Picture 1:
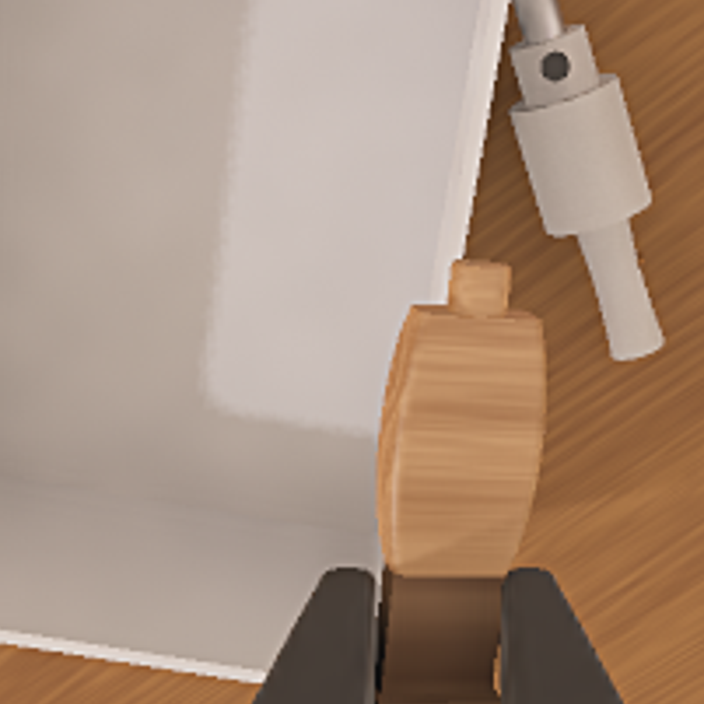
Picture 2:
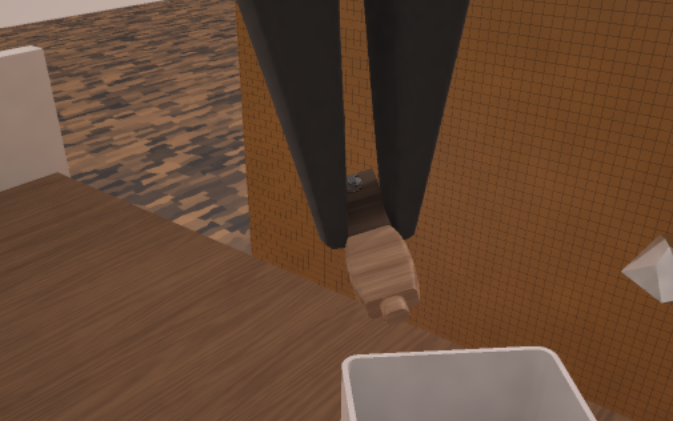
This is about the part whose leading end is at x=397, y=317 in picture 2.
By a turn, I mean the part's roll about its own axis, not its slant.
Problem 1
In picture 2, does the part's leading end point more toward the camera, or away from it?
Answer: toward
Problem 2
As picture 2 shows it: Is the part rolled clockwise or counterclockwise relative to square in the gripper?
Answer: counterclockwise
